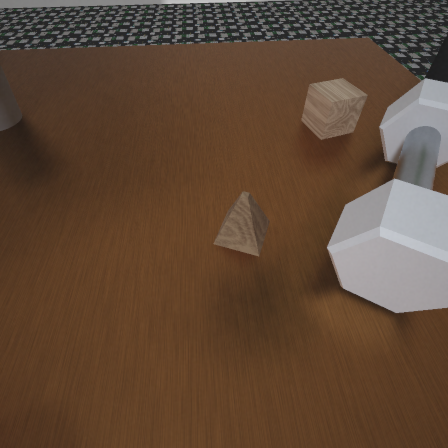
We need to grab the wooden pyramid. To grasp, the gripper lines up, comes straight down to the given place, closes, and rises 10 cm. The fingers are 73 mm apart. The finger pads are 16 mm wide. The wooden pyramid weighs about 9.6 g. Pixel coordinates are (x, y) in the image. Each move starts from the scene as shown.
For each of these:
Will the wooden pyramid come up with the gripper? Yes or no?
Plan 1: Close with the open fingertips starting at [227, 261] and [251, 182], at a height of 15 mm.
Yes
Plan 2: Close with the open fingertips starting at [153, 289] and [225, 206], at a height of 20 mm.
No
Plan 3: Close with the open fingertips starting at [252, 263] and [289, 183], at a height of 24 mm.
No
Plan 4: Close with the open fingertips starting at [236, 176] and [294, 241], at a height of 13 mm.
No
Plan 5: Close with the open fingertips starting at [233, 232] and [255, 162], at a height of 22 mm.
Yes
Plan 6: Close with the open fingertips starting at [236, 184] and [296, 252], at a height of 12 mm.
No
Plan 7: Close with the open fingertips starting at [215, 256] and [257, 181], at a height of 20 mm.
Yes
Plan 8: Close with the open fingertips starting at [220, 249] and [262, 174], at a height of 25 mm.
Yes
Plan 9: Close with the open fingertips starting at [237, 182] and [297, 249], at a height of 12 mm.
No
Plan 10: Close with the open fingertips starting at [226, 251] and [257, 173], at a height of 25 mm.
Yes
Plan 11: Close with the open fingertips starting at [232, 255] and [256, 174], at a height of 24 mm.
Yes
